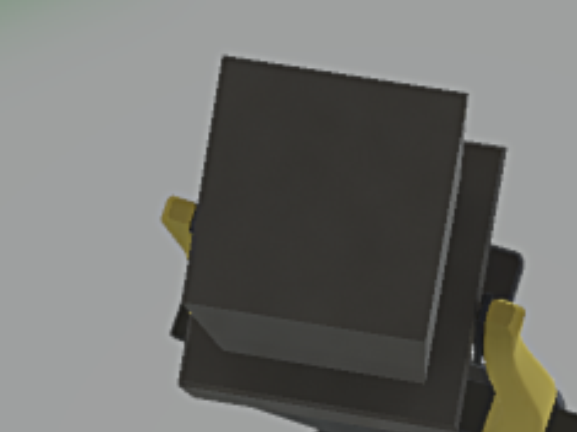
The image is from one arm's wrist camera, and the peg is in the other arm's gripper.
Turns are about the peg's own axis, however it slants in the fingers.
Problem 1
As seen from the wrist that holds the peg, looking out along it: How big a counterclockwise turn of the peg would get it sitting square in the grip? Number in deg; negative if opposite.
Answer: 9.3
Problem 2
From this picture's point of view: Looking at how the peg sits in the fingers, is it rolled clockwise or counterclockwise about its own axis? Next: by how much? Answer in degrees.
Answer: counterclockwise, 9.3 degrees
